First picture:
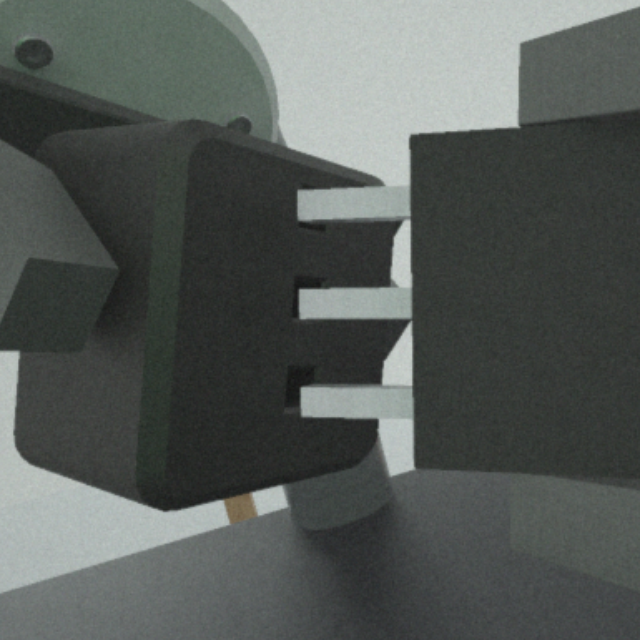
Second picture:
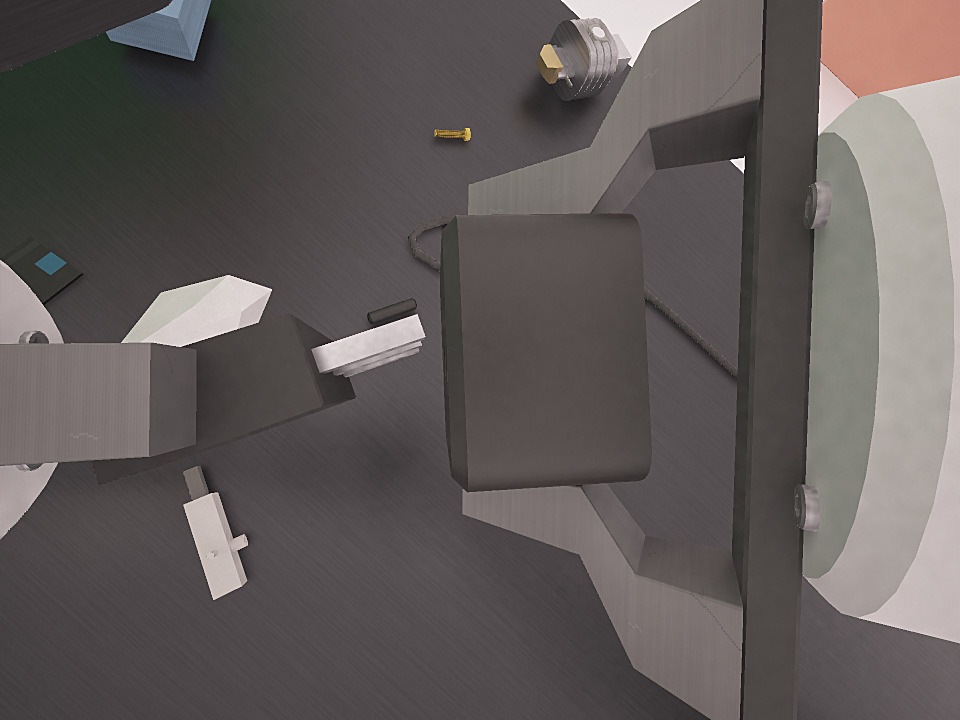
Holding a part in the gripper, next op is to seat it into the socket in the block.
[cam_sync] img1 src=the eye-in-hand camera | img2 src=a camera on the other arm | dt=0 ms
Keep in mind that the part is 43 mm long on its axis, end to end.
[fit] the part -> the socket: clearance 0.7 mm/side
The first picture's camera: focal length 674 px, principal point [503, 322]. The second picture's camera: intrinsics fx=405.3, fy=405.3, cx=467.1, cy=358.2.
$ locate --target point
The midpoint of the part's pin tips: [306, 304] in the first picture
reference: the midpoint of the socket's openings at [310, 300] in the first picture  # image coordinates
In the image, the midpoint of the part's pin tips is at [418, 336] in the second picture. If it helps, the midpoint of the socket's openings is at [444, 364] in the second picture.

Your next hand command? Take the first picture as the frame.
Swing the part's back end 6° toward the bottom of the picture and 17° nearer to the camera, pivoting on its leading end. Turn it 2° clockwise, as seen from its back end. Move the part 1 mm toward the top of the picture and 5 mm further from the camera. Then guide it straight in.

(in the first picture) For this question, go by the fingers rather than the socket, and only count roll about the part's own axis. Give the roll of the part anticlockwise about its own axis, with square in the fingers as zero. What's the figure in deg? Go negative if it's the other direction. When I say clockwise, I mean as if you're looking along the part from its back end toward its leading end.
0

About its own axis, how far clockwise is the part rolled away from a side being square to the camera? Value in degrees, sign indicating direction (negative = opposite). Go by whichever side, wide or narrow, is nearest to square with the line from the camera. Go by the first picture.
0

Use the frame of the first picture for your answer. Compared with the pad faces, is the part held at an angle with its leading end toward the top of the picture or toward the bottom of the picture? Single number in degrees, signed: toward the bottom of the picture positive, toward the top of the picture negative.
+2
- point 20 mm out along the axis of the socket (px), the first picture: [432, 311]
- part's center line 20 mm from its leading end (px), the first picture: [461, 302]
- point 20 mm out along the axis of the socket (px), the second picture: [332, 369]
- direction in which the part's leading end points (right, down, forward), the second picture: [0.93, -0.33, 0.17]
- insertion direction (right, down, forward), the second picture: [1.00, -0.04, 0.08]
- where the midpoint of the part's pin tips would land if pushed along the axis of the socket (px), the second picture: [443, 335]
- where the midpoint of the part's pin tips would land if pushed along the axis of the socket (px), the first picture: [280, 301]

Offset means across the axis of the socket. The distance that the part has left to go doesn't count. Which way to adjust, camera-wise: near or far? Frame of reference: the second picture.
Near.

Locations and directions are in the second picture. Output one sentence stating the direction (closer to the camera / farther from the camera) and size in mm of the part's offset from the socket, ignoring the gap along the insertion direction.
The part is 1 mm farther from the camera.
